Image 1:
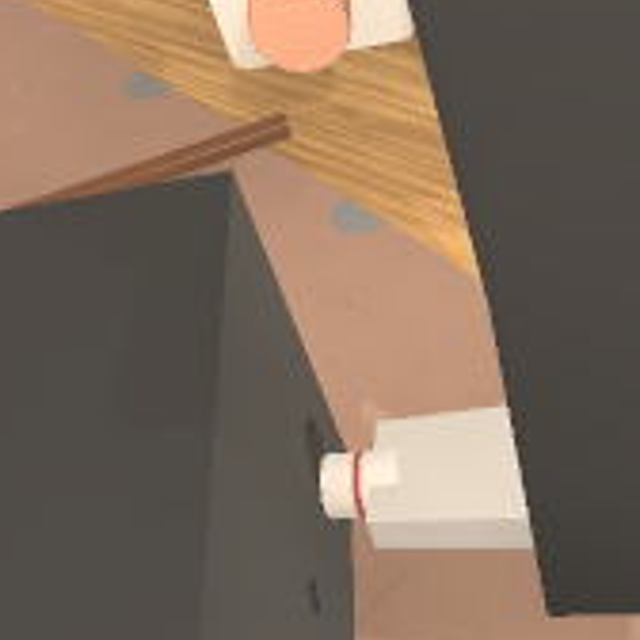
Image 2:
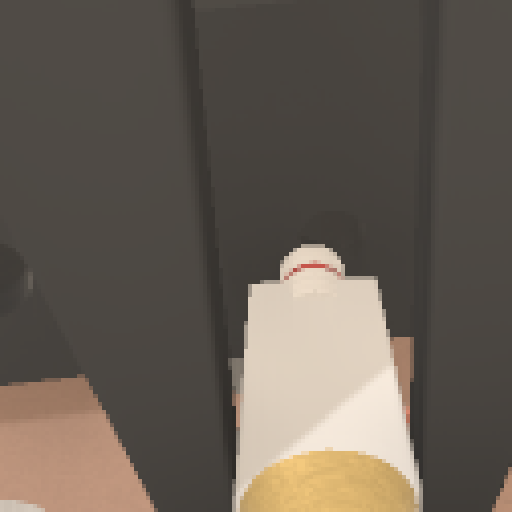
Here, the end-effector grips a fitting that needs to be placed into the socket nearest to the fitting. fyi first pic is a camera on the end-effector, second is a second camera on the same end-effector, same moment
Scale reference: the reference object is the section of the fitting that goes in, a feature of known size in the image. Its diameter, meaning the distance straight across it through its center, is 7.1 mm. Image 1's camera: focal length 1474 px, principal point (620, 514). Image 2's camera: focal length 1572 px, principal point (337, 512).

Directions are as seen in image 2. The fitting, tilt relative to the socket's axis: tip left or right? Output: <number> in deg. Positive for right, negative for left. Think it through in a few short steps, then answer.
Tip at (311, 268)
30 mm back along its center line: (324, 459)
If it were straight, that would be at (354, 446)
The difference has a component of 32.2 px left
At about 9.97 px/mm, that's 32.2 / 9.97 = 3.2 mm
Its tail end leans asin(3.2 / 30) = 6° that way, so its tip points right
So: 6
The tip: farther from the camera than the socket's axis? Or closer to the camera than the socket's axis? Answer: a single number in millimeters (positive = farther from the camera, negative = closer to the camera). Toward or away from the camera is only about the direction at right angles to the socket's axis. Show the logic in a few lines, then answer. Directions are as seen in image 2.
Image 2: tip at (311, 268), socket at (331, 239)
Image 1: tip at (328, 486), socket at (315, 451)
Let g be the gap along the axis, d the offset away from image 2's camera, and s the offset to the right in image 2
s ≈ -2.9 mm
In image 2 it looks 2.5 mm out along the axis: 0.59 g + 0.81 d + 0.01 s = 2.5
In image 1 it looks 0.6 mm out along the axis: 0.98 g + 0.17 d + 0.12 s = 0.6
Solving: g = 0.5 mm, d = 2.8 mm
So: 2.8
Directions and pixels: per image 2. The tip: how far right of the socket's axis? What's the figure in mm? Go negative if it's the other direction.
-2.9
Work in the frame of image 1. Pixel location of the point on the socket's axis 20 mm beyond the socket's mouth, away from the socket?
(499, 419)
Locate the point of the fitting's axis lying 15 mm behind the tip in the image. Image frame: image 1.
(466, 478)
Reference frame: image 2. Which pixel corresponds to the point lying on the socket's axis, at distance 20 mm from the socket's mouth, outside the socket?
(360, 352)
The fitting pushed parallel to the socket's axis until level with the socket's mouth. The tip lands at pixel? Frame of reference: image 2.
(311, 265)
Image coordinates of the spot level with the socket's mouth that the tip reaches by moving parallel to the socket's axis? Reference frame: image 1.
(324, 487)
